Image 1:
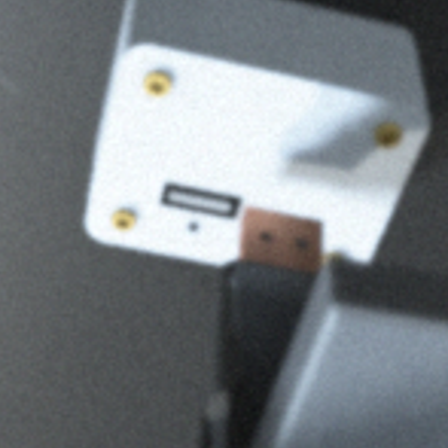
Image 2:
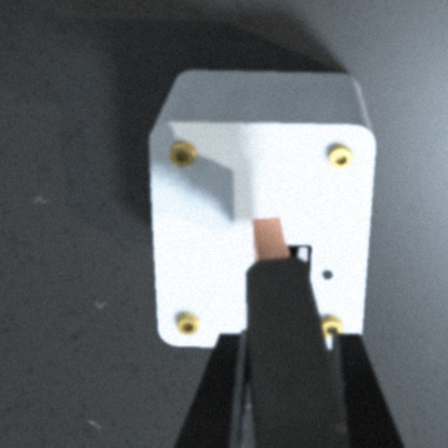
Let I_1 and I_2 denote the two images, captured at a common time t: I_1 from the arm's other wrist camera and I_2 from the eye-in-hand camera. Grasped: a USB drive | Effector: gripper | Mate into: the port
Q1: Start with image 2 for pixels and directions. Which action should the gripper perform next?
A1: Swing the USB drive's tail end 9° to the left, pivoting on its tip. Move the USB drive 5.2 mm to the right and 11.3 mm further from the camera. Then guide it straight in.
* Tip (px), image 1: (281, 220)
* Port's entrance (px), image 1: (200, 200)
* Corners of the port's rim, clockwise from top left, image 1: (164, 180), (244, 196), (236, 220), (157, 205)
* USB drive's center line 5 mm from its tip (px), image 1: (280, 246)
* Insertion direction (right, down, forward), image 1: [0.00, -0.71, 0.70]
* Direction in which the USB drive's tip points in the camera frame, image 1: [0.05, -0.80, 0.59]
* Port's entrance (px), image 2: (297, 273)
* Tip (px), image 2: (266, 248)
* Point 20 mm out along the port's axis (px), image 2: (299, 377)
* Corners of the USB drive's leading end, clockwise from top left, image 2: (251, 217), (280, 214), (280, 278), (253, 281)
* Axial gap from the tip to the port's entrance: 7.3 mm
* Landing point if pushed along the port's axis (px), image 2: (268, 218)
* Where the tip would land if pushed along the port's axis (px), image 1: (280, 189)
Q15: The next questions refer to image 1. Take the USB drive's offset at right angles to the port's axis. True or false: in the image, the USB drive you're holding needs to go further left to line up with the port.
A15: True
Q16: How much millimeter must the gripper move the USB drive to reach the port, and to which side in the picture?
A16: 12.2 mm to the left
